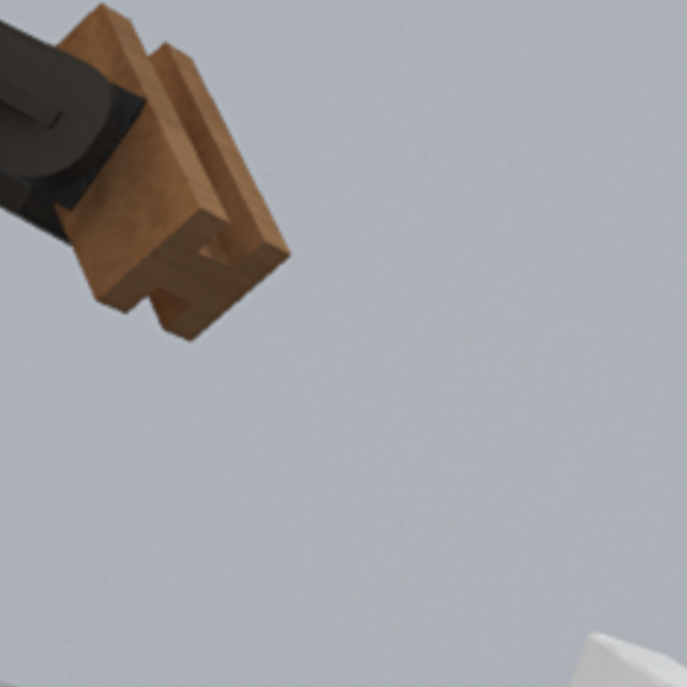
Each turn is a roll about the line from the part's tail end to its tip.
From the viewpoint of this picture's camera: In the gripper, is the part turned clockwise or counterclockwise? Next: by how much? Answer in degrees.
13 degrees counterclockwise

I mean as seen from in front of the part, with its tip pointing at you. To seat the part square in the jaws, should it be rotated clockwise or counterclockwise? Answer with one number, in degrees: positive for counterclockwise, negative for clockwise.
-13
